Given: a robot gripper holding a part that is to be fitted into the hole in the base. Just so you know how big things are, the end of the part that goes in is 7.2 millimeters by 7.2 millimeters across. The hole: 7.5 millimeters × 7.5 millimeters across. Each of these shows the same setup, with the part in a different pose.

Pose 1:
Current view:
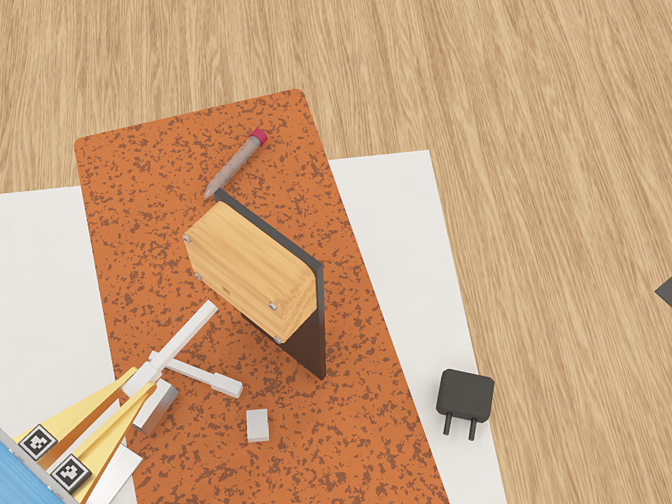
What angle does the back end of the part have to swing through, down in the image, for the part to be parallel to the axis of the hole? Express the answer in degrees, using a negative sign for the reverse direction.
-3

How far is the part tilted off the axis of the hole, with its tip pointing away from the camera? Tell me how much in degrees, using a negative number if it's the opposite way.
-13
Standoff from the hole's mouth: 11.9 mm

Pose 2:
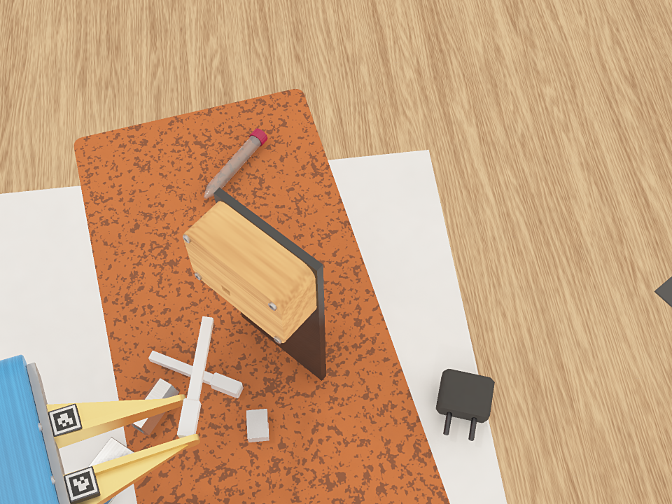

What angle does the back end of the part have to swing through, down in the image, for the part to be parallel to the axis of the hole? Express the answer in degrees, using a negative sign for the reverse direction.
-33

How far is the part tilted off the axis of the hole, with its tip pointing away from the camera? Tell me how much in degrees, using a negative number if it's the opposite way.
5
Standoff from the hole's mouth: 18.7 mm

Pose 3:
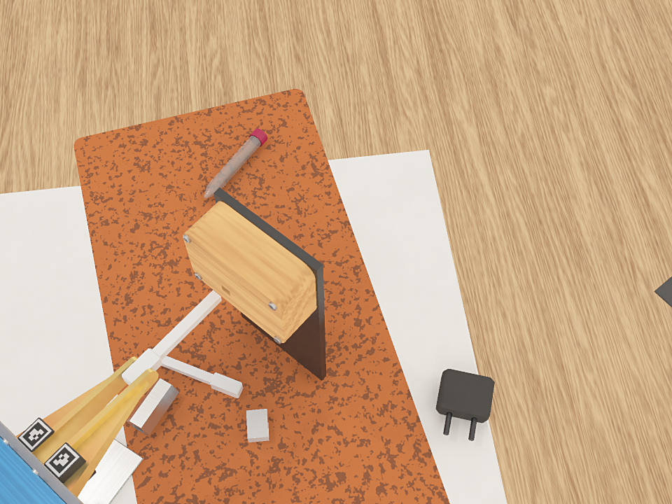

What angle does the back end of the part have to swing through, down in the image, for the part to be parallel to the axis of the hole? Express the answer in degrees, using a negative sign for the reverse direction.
0

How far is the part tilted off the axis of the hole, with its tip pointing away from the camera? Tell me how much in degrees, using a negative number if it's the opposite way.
0
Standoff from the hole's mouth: 7.4 mm

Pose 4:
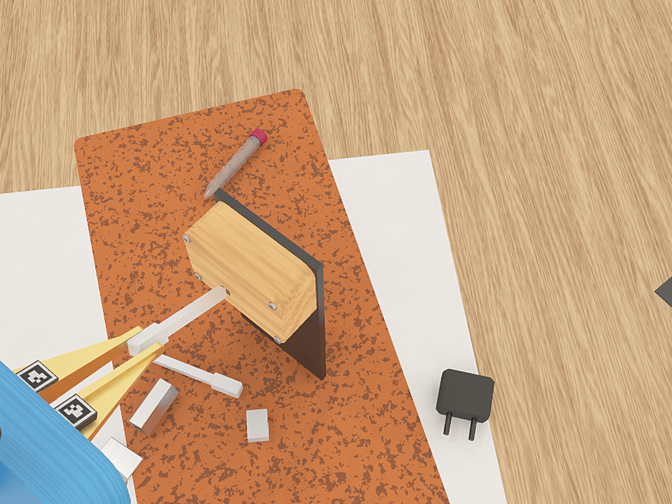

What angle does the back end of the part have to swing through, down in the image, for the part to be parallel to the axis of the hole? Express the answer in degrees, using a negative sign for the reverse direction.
9

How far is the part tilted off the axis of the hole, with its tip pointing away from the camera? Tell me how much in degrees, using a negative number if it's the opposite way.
23
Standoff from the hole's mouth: 2.0 mm

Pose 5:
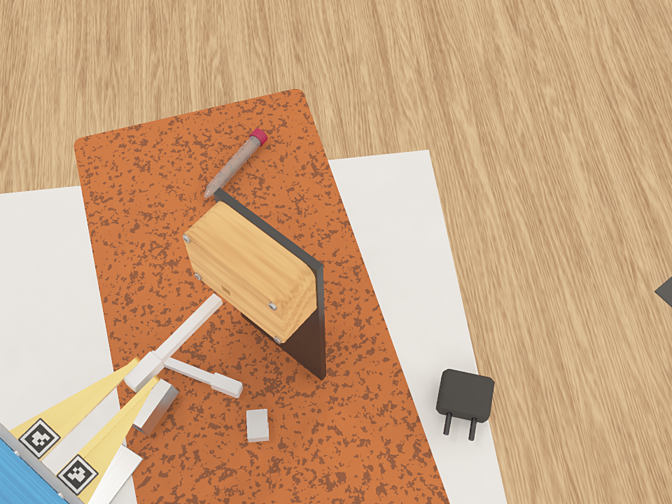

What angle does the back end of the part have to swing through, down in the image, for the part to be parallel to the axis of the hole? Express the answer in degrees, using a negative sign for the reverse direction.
0

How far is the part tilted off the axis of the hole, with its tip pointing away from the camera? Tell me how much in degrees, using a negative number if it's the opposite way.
0
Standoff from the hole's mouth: 7.3 mm

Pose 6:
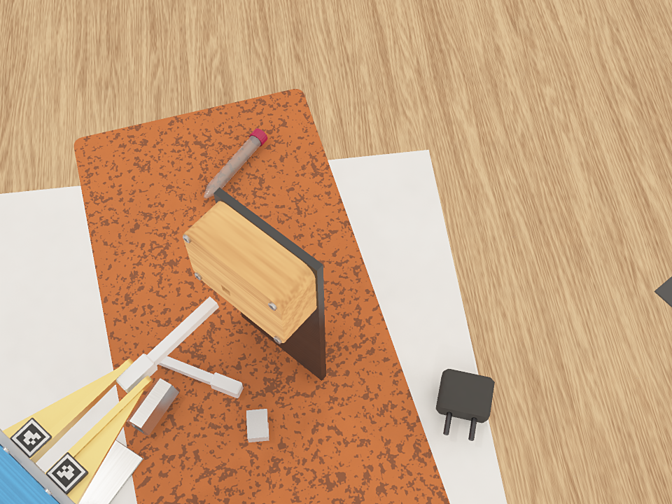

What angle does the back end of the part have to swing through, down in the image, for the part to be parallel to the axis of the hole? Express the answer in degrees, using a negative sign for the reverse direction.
1

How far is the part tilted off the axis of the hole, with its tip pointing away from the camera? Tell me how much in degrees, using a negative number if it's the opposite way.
-5
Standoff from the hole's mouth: 10.7 mm

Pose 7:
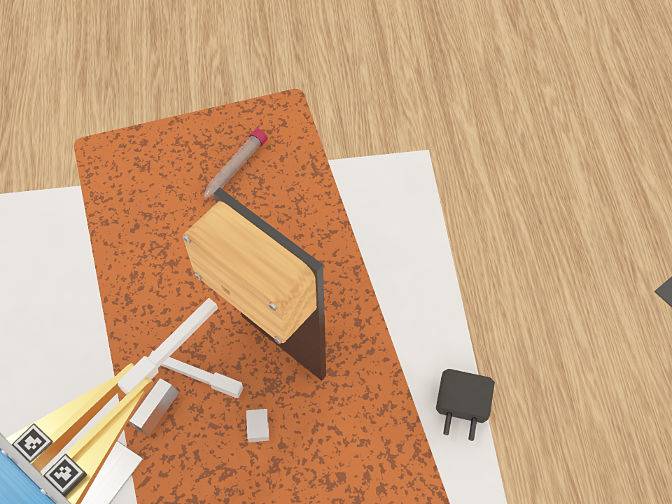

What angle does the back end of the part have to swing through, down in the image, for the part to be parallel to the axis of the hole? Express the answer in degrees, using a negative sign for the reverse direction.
0

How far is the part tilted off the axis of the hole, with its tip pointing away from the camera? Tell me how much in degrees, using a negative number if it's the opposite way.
0
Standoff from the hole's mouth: 11.8 mm
